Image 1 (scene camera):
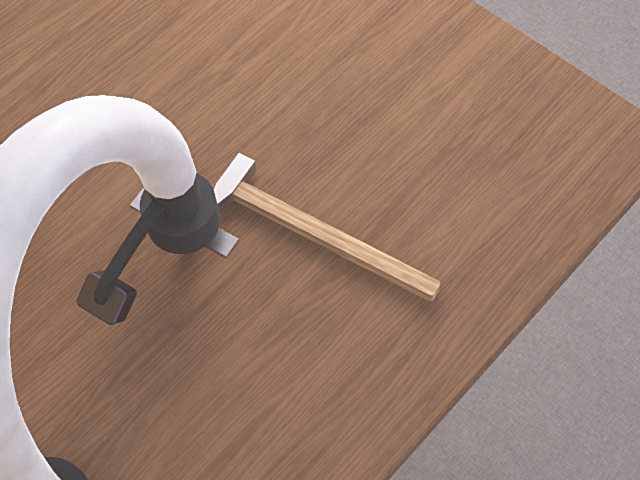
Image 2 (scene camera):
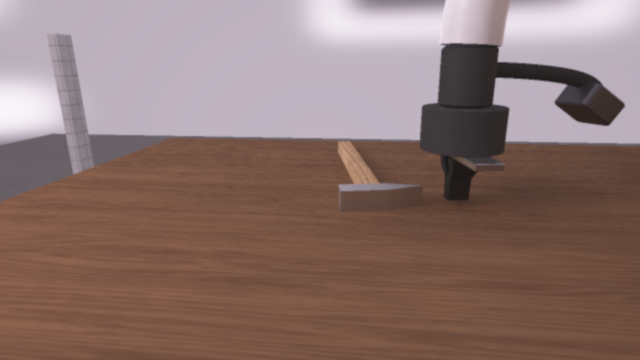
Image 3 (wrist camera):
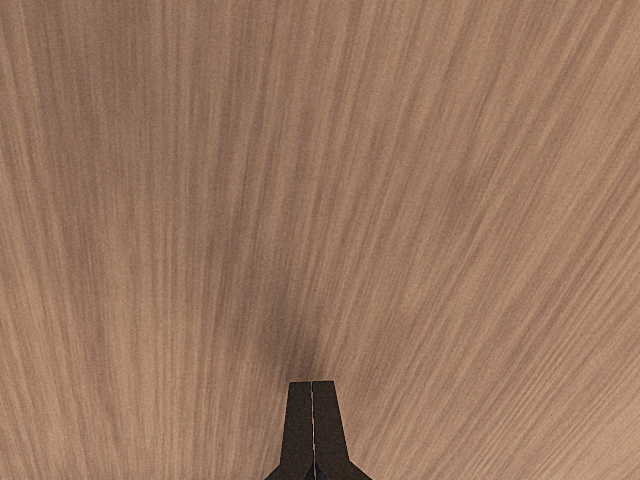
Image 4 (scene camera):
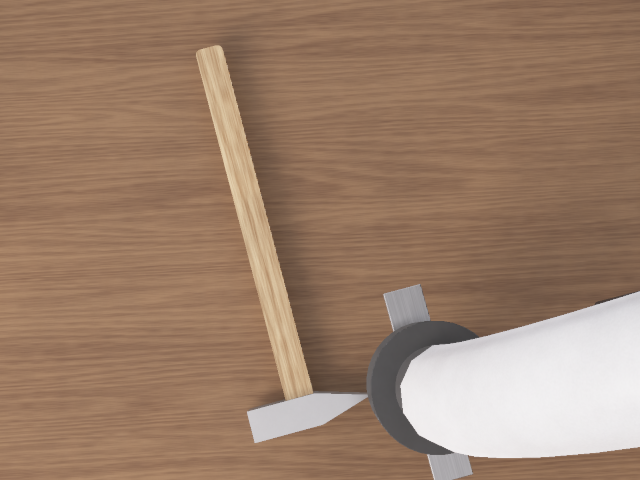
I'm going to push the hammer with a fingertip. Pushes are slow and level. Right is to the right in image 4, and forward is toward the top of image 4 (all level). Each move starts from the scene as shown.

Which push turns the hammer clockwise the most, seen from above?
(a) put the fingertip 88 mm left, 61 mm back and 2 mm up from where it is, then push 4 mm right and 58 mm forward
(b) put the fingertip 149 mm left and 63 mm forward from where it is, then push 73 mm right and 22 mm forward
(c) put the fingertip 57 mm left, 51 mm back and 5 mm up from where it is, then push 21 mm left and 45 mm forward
(b)

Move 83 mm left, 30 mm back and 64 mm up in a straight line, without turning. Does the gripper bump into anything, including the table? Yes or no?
No

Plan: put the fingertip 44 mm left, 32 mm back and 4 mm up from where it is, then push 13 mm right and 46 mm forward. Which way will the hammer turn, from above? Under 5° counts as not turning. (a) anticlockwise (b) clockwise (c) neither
a
